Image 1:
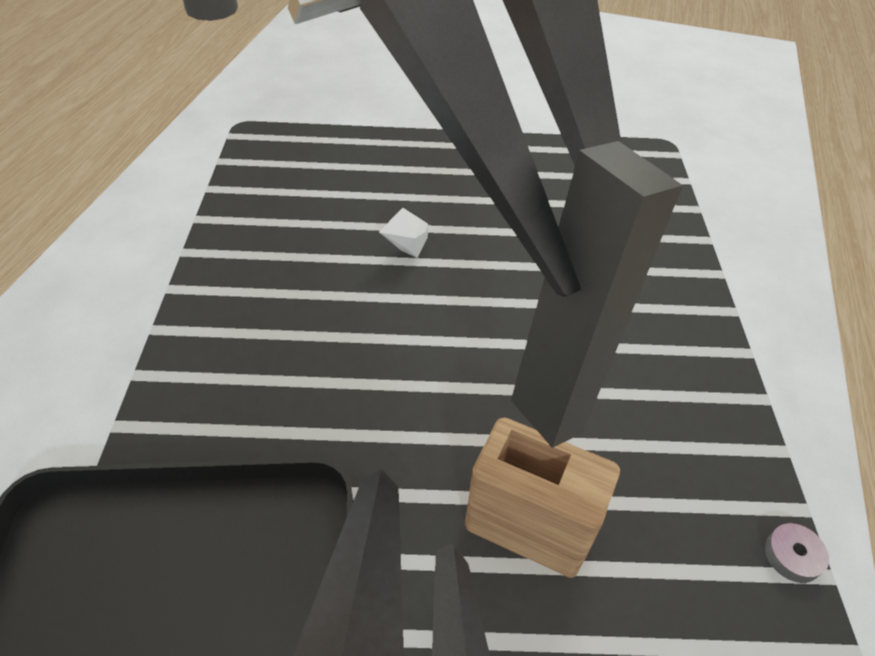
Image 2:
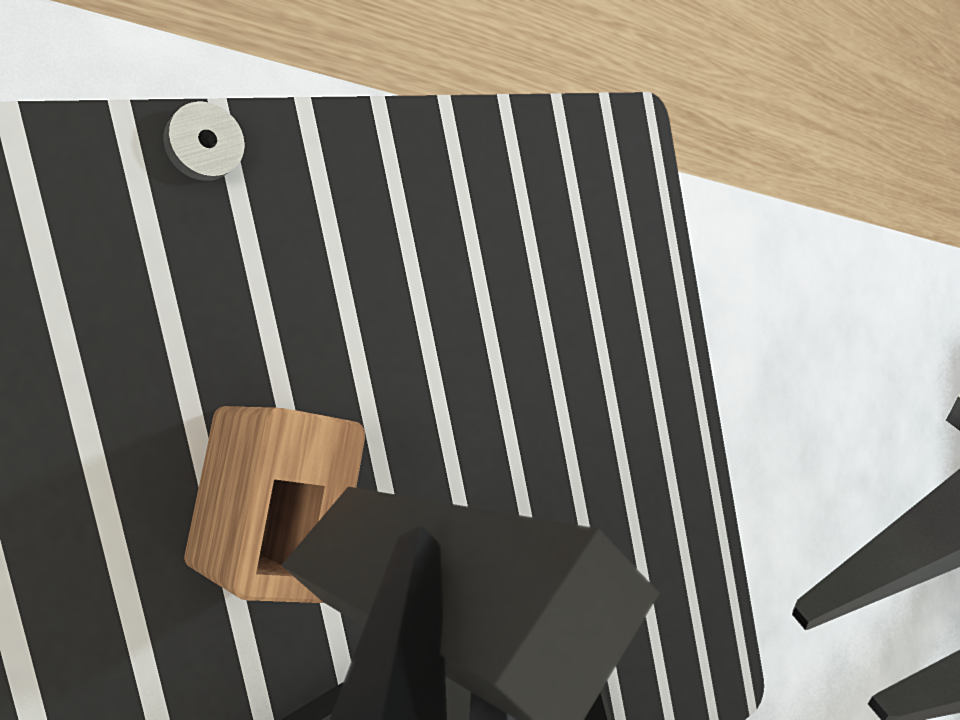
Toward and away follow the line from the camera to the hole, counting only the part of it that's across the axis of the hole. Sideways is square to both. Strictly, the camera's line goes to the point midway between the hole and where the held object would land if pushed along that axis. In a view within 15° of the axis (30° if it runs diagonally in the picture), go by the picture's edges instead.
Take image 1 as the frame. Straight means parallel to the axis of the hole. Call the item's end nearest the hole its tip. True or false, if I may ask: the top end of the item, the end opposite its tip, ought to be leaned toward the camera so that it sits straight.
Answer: True

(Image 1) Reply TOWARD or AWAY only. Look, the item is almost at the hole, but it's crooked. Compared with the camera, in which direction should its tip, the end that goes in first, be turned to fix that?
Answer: AWAY

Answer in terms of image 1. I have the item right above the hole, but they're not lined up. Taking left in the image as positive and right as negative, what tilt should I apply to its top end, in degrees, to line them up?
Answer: 2.1°

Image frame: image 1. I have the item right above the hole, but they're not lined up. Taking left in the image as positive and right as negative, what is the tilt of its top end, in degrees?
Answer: -2.1°

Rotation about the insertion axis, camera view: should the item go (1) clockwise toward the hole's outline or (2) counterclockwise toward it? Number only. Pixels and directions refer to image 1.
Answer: 2

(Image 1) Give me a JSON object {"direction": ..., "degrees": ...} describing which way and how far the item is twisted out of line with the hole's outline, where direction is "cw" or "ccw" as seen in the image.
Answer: {"direction": "cw", "degrees": 33.0}
